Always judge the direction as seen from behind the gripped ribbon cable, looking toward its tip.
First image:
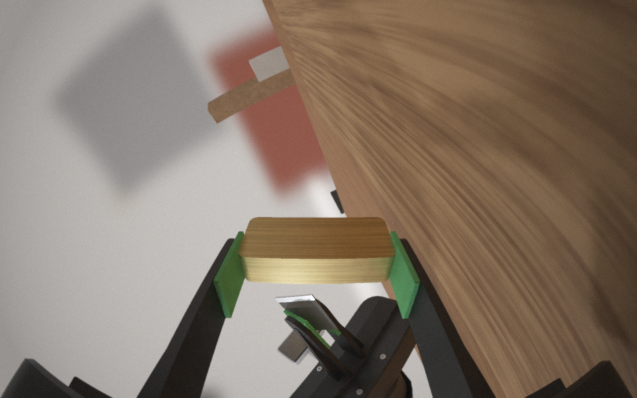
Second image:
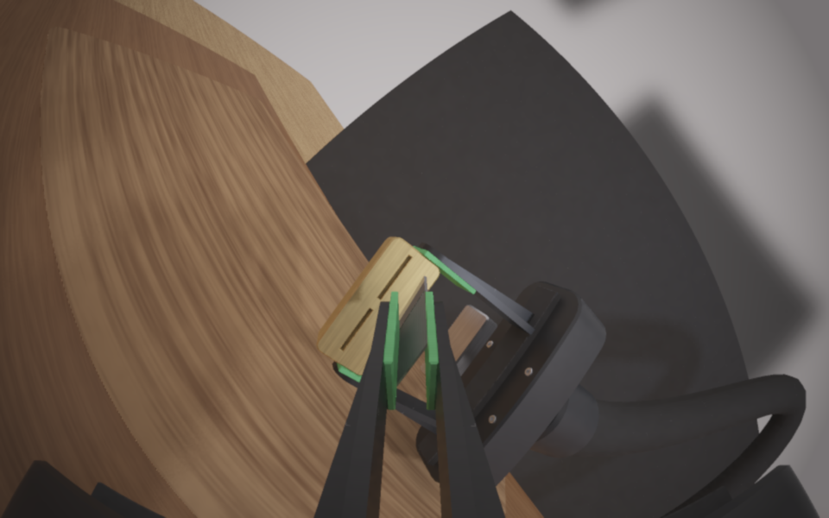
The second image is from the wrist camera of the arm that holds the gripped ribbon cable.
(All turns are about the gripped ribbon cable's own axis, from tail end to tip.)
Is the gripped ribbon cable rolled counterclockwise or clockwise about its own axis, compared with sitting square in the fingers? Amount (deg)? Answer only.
28° clockwise
